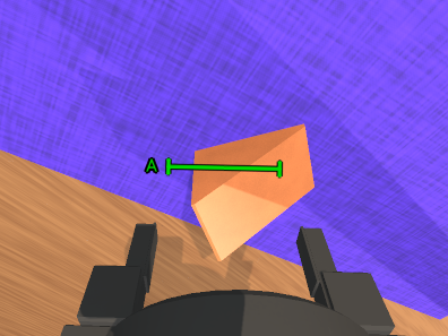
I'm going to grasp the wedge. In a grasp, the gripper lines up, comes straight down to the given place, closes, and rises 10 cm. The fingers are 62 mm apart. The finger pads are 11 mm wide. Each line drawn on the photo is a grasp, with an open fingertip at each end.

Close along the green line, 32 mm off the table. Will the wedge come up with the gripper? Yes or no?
No
